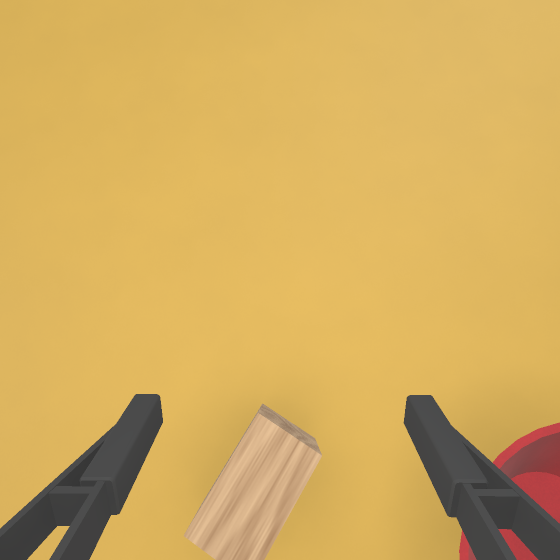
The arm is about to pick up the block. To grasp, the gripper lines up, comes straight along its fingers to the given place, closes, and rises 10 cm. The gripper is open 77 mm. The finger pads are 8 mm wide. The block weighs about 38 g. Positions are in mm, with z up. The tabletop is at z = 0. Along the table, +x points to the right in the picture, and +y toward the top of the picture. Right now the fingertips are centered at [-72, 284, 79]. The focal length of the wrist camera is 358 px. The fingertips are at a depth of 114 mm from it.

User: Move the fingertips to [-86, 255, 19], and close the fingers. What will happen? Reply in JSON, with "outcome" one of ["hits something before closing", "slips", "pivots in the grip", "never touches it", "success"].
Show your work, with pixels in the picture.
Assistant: Open fingertips: [168, 456] and [334, 457]
Their height above the table: 19 mm
Way in: clear.
The fingers overlap it by 21 mm from their tips.
Width at the pads: 44 mm
Once gripped, the pads press on it about 5° from head-on.
Weight: about 38 g
Center of mass: [257, 481]
The pads can hold that.
Answer: {"outcome": "success"}

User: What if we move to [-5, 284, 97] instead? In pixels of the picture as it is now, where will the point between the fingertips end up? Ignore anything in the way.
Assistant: [531, 418]

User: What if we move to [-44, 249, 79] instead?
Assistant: [376, 532]
